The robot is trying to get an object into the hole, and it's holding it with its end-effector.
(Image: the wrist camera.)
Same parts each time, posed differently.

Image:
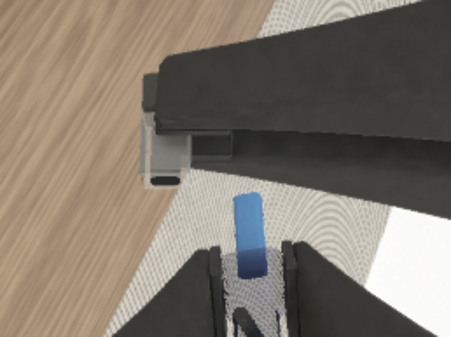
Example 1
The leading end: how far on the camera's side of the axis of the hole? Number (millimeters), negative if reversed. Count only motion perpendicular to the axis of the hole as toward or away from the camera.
8
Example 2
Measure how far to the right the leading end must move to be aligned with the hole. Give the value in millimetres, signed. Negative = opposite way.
-15
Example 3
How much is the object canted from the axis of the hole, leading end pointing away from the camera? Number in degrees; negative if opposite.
1
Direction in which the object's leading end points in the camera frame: [-0.03, -0.91, 0.42]

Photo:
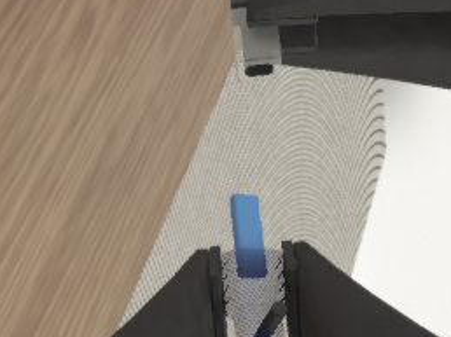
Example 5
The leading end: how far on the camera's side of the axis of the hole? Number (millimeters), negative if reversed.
7
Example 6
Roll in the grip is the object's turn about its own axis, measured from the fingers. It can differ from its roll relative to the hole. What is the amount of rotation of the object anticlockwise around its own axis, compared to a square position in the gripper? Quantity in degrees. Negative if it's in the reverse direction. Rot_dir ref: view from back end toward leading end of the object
-16
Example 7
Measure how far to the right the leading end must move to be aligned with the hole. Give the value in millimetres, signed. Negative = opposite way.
5
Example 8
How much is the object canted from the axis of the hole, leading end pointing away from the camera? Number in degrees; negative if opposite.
1
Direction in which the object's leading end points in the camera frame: [-0.07, -0.89, 0.45]

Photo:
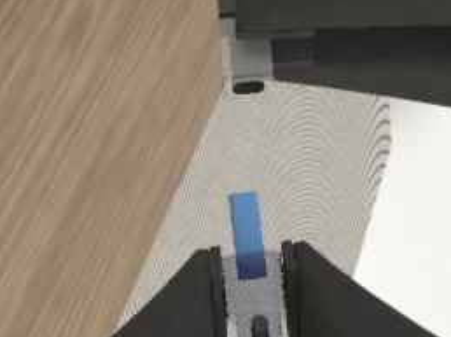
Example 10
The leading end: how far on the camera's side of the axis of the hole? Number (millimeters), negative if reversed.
-5
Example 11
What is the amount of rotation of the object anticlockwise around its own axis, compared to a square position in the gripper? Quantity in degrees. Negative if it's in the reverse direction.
0
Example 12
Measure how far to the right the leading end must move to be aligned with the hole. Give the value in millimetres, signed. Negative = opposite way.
2
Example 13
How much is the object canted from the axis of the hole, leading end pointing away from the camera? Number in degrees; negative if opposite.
-5
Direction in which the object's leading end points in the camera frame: [-0.09, -0.93, 0.35]

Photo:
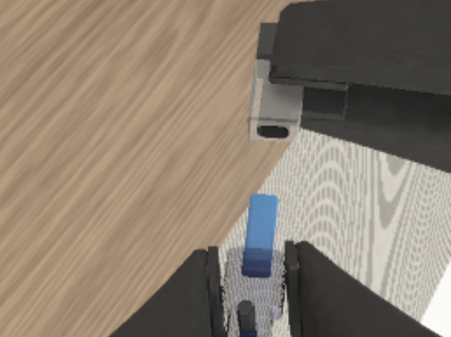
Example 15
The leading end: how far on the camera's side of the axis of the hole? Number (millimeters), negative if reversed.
-6
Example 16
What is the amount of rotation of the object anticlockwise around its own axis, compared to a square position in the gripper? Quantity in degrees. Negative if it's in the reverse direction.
0
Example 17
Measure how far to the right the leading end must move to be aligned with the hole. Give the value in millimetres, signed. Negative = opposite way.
0
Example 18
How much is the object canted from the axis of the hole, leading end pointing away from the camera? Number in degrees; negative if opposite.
0
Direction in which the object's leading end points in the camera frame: [0.14, -0.89, 0.44]

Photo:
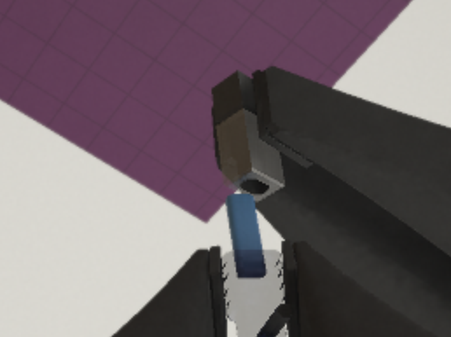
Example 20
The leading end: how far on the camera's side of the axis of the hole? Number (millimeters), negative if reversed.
0
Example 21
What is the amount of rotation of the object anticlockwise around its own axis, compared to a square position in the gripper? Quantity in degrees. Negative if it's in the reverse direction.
-19
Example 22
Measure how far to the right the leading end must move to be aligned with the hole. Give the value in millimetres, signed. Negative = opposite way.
3
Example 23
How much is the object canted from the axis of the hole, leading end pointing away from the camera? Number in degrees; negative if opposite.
-3
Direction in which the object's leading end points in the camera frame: [-0.11, -0.90, 0.42]

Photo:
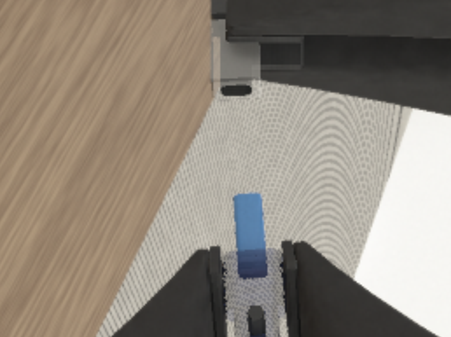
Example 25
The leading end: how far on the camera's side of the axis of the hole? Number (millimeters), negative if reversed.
-3
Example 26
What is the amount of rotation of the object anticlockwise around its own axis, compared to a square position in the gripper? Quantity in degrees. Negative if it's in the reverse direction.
0
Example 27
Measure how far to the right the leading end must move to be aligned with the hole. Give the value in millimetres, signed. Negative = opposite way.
-2
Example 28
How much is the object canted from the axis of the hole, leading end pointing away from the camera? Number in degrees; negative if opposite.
3
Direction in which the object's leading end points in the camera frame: [-0.03, -0.91, 0.42]

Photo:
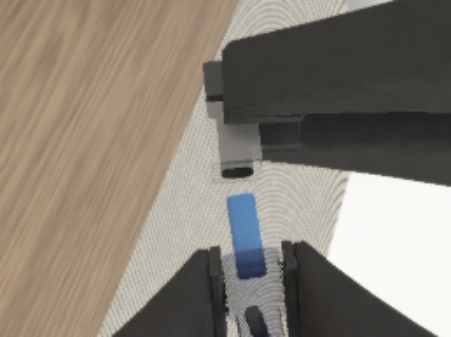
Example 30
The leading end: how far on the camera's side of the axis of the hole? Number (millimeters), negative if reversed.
-2
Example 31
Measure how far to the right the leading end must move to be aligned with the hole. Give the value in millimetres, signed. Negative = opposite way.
0
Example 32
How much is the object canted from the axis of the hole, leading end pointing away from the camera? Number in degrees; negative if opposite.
0
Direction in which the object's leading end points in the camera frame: [-0.10, -0.90, 0.43]

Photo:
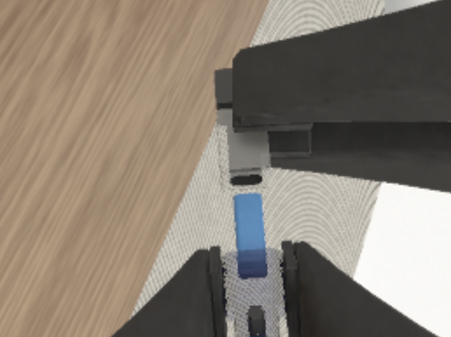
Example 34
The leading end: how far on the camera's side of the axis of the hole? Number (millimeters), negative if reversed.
0
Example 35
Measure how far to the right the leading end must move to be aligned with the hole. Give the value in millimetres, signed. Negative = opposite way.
0
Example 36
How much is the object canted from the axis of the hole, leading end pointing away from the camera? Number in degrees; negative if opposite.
0
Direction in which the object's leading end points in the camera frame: [-0.03, -0.91, 0.42]
